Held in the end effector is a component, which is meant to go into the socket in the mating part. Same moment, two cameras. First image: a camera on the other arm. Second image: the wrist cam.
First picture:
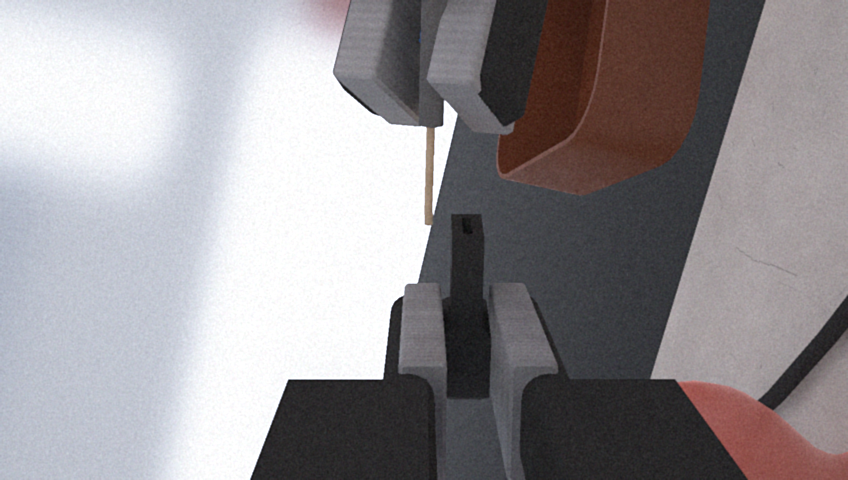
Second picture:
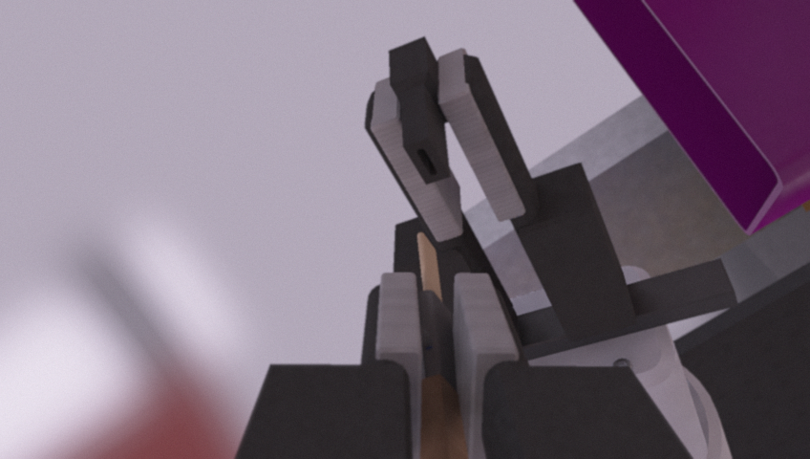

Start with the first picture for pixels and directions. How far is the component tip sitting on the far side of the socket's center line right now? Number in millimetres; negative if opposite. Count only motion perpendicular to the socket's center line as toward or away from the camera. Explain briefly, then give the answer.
The first picture: tip at (427, 216), socket at (467, 225)
The second picture: tip at (426, 242), socket at (427, 162)
Let g be the gap along the axis, d the offset away from the first picture's camera, and s the offset to the right in the first picture
s ≈ -5.9 mm
In the first picture it looks 1.2 mm out along the axis: 0.93 g + 0.37 d + 0.01 s = 1.2
In the second picture it looks 15.3 mm out along the axis: 0.69 g - 0.68 d - 0.23 s = 15.3
Solving: g = 6.8 mm, d = -13.6 mm
So: -13.6
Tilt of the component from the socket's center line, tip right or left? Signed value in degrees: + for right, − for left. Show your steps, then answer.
Tip at (427, 216)
20 mm back along its center line: (432, 75)
If it were straight, that would be at (428, 74)
The difference has a component of 4.2 px right
At about 7.64 px/mm, that's 4.2 / 7.64 = 0.5 mm
Its back end leans asin(0.5 / 20) = 1° that way, so its tip points left
So: -1
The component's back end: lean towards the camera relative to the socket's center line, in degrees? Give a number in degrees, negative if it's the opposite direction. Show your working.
If it were straight, the component would be seen about 69° from end-on
It's seen about 67° from end-on
Its back end leans 69 - 67 = 2° towards the camera, so its tip points away from the camera
So: 2
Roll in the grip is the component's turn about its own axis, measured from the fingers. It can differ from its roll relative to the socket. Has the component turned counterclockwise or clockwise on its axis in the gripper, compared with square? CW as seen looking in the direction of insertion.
Counterclockwise
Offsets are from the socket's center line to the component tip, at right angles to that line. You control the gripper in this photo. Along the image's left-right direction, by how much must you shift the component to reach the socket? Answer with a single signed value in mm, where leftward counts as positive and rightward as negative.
-5.9 mm
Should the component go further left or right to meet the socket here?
right
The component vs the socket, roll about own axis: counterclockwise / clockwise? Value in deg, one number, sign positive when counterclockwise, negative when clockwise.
1
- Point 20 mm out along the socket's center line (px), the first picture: (469, 102)
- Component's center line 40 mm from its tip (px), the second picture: (449, 438)
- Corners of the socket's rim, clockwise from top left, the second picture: (415, 150), (423, 147), (438, 173), (430, 176)
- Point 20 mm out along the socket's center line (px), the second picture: (433, 246)
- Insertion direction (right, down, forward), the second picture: [-0.03, -0.76, 0.65]
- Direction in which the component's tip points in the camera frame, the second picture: [-0.07, -0.77, 0.63]
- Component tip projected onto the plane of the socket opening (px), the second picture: (424, 216)
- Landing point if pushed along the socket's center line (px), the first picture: (427, 259)
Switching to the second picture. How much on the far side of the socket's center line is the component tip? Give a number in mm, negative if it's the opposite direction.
14.7
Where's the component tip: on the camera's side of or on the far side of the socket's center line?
Far side
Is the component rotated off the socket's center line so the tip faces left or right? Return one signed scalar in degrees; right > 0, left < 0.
-2
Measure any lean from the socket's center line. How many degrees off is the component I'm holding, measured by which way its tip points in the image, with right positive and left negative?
-2°
